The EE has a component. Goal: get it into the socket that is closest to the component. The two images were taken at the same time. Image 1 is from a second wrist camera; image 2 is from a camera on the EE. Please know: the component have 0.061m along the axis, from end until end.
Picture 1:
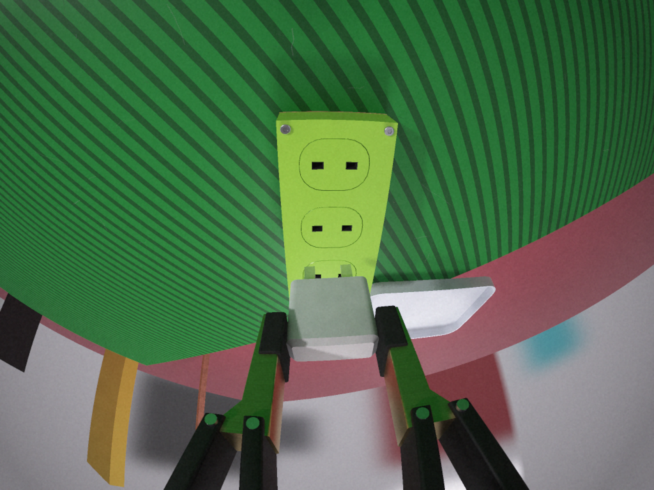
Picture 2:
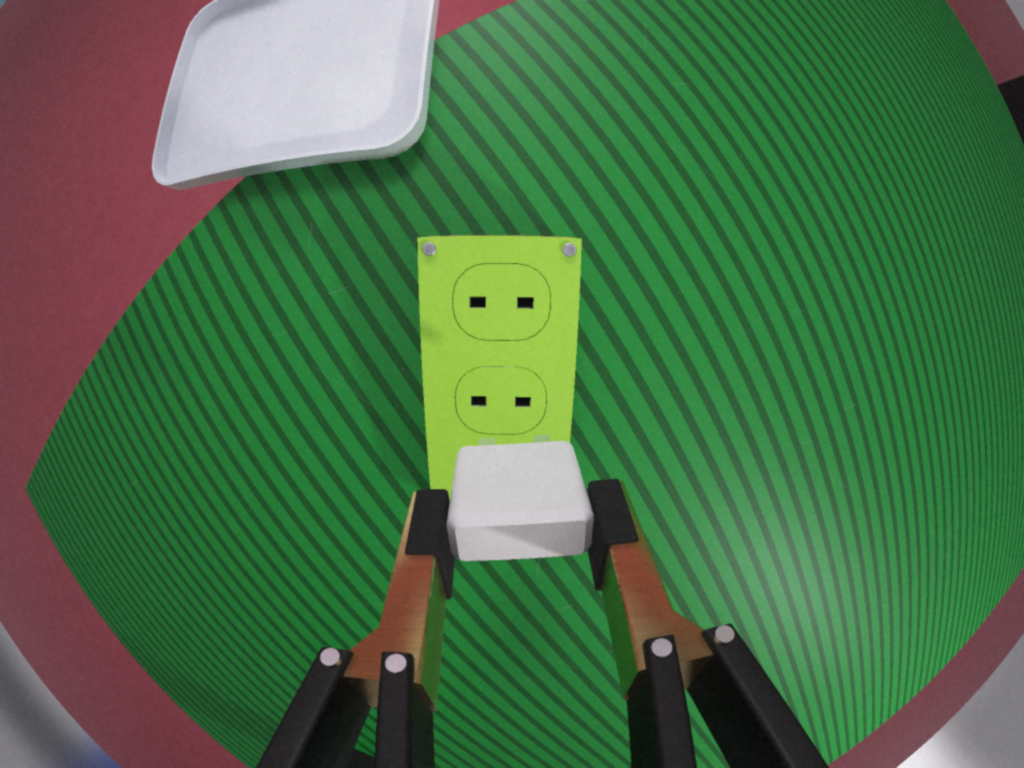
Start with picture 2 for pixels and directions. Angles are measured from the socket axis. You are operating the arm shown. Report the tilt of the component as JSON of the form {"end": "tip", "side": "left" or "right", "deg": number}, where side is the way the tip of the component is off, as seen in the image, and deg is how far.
{"end": "tip", "side": "left", "deg": 1.7}
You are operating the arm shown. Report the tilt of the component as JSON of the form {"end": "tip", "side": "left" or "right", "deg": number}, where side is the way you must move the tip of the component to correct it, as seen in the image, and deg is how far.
{"end": "tip", "side": "right", "deg": 1.7}
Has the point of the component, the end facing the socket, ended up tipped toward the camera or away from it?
Toward the camera
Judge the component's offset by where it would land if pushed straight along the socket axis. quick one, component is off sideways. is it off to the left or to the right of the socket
to the right
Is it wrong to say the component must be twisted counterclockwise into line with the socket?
Yes
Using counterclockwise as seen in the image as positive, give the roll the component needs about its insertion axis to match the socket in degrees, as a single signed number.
-3.6
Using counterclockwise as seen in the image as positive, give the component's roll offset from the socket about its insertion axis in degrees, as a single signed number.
3.6
